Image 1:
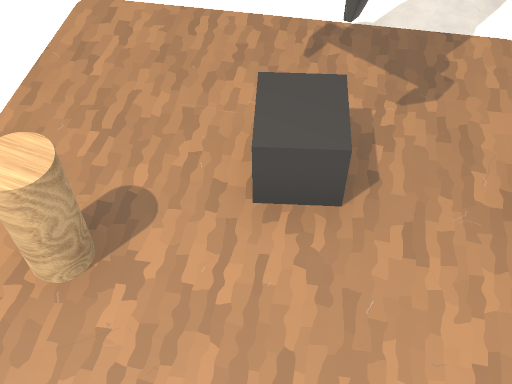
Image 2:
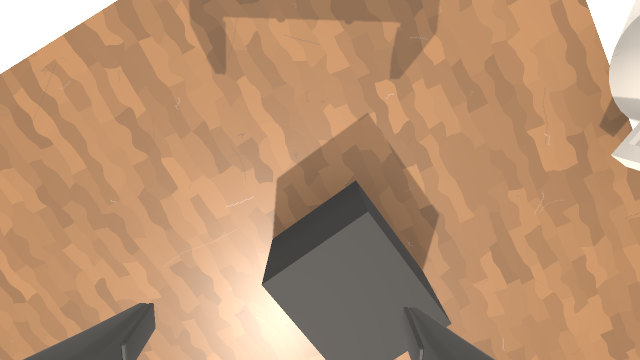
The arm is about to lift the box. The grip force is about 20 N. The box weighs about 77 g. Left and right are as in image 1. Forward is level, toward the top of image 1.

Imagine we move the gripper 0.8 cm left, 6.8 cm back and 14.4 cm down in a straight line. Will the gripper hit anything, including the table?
Yes.
